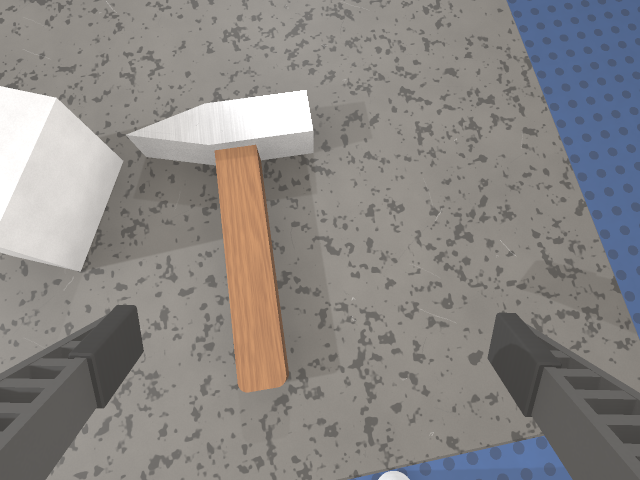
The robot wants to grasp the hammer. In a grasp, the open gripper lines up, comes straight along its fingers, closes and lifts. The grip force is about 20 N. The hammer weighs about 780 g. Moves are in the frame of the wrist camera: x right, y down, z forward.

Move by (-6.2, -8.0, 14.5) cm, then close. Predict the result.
It's held firmly, and lifts cleanly.

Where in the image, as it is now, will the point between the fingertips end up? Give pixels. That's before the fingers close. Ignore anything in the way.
(228, 165)
